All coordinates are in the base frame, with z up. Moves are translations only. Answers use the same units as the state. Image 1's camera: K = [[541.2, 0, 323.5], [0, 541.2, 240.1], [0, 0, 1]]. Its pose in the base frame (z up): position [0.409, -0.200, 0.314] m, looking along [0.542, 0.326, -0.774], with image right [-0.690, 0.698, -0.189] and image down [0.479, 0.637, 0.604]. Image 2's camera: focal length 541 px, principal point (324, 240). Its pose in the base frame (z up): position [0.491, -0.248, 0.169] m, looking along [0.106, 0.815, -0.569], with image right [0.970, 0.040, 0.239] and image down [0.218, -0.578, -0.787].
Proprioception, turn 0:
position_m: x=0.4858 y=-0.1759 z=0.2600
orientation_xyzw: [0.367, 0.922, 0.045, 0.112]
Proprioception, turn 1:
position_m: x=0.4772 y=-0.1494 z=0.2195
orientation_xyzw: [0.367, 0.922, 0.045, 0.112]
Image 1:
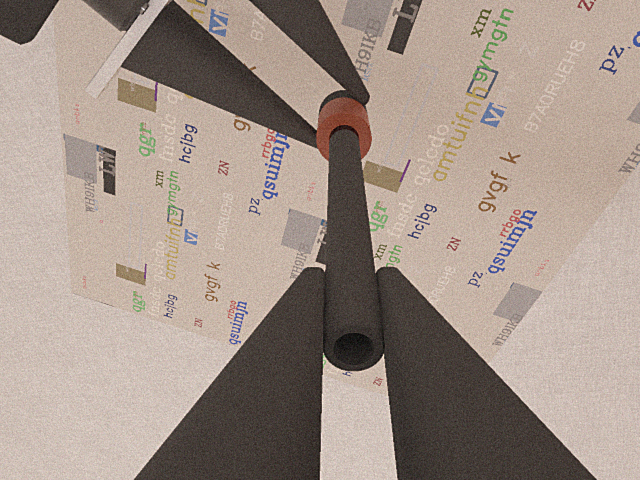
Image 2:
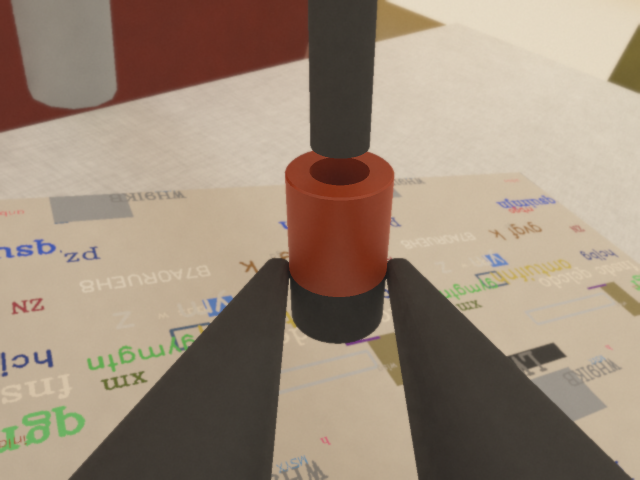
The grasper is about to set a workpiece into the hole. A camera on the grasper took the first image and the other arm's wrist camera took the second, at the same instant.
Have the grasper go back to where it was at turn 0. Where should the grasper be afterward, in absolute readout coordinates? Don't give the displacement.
x=0.4858 y=-0.1759 z=0.2600

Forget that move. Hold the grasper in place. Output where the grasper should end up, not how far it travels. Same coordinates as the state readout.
x=0.4772 y=-0.1494 z=0.2195

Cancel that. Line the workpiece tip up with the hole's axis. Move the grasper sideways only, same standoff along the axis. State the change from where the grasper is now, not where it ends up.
x=0.0000 y=0.0000 z=0.0000

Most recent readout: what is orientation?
[0.367, 0.922, 0.045, 0.112]
